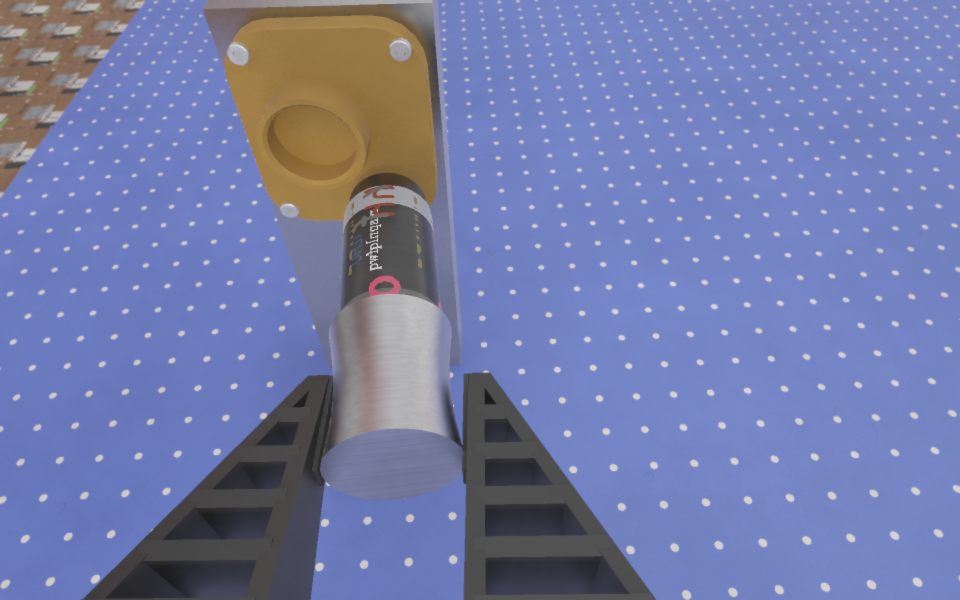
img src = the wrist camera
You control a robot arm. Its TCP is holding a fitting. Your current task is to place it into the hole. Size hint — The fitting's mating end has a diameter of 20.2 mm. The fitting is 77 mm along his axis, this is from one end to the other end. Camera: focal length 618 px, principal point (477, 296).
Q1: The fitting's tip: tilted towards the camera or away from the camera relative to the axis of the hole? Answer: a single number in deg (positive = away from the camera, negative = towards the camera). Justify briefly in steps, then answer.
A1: Tip at (388, 202)
50 mm back along its center line: (391, 350)
If it were straight, that would be at (365, 355)
The difference has a component of 8.1 px towards the camera
At about 2.86 px/mm, that's 8.1 / 2.86 = 2.8 mm
Its back end leans asin(2.8 / 50) = 3° that way, so its tip points away from the camera
Final answer: +3
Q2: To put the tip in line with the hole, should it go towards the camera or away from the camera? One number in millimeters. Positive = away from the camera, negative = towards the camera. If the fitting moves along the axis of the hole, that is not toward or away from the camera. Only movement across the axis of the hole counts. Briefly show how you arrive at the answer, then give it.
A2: Tip at (388, 202), hole at (311, 147)
Gap along the axis ≈ 1.2 mm
Pushed straight in, it lands at (388, 199)
Its miss has a component of 31.7 px away from the camera
Scale that way ≈ 3.08 px/mm
Offset = 31.7 / 3.08 = 10.3 mm
Final answer: -10.3
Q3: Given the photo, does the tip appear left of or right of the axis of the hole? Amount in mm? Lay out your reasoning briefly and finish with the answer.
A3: Tip at (388, 202), hole at (311, 147)
Gap along the axis ≈ 1.2 mm
Pushed straight in, it lands at (388, 199)
Its miss has a component of 86.0 px right
Scale that way ≈ 4.01 px/mm
Offset = 86.0 / 4.01 = 21.4 mm
Final answer: right, 21.4 mm
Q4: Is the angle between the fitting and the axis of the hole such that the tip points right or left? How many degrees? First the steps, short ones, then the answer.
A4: Tip at (388, 202)
50 mm back along its center line: (391, 350)
If it were straight, that would be at (365, 355)
The difference has a component of 23.6 px right
At about 4.77 px/mm, that's 23.6 / 4.77 = 4.9 mm
Its back end leans asin(4.9 / 50) = 6° that way, so its tip points left
Final answer: left, 6°
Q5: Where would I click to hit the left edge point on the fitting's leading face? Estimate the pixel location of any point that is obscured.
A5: (351, 195)
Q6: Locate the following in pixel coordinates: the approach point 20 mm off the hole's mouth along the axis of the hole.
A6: (295, 199)
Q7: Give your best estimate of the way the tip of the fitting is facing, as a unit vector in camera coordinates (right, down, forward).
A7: [-0.11, -0.73, 0.68]
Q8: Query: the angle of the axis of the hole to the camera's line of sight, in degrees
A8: 37°
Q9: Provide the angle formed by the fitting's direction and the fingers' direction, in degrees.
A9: 6°
